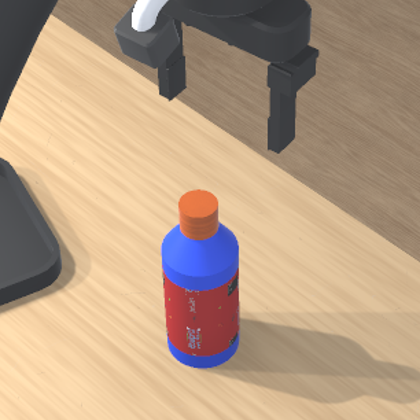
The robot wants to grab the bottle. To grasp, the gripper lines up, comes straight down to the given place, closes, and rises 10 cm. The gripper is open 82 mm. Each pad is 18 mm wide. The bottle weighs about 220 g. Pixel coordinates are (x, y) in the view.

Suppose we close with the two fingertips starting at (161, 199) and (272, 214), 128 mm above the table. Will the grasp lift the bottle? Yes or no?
No
